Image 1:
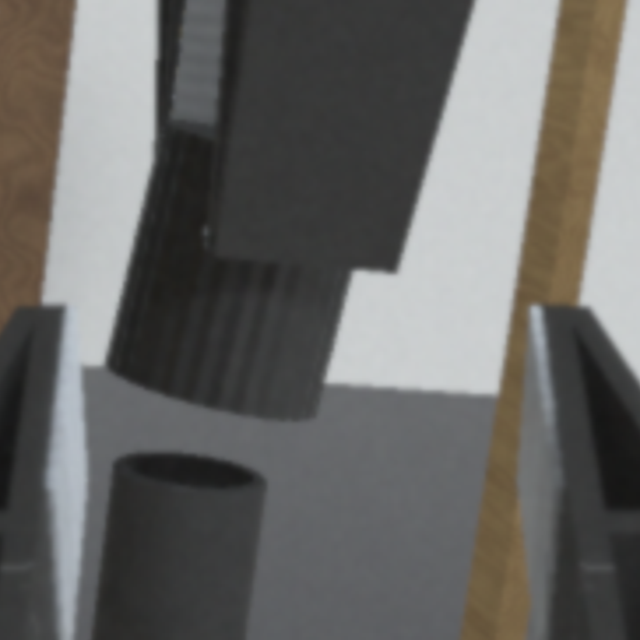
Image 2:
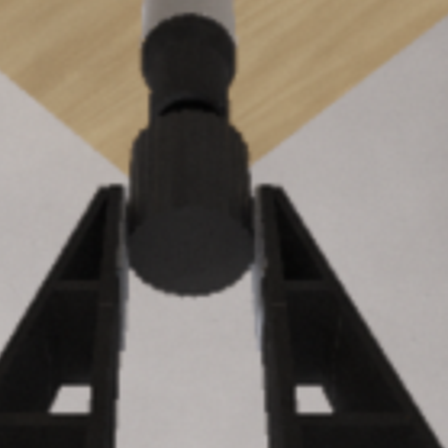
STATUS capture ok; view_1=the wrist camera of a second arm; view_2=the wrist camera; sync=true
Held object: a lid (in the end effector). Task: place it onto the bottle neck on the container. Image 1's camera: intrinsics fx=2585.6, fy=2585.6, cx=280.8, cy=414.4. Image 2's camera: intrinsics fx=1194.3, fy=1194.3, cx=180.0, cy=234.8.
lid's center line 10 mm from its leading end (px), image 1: [236, 286]
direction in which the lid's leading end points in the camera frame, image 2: [0.00, -0.70, 0.71]
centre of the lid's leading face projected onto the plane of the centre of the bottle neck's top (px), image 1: [199, 471]
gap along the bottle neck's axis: 8 mm
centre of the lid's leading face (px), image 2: [189, 156]
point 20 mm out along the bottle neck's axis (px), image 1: [217, 262]
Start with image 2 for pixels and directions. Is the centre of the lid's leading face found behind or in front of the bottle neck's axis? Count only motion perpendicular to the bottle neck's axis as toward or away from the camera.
behind
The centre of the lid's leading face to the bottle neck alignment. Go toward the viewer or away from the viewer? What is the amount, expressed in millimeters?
1 mm toward
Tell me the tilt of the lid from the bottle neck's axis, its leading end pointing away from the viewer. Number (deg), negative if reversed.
-7
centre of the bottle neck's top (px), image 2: [189, 127]
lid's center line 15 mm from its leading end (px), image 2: [190, 217]
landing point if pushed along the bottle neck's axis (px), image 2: [189, 131]
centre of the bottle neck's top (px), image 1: [190, 470]
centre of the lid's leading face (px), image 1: [210, 389]
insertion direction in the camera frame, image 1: [-0.13, 0.97, 0.21]
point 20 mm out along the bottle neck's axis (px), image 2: [190, 193]
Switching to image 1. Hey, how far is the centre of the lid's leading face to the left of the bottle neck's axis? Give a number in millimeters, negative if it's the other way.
-1
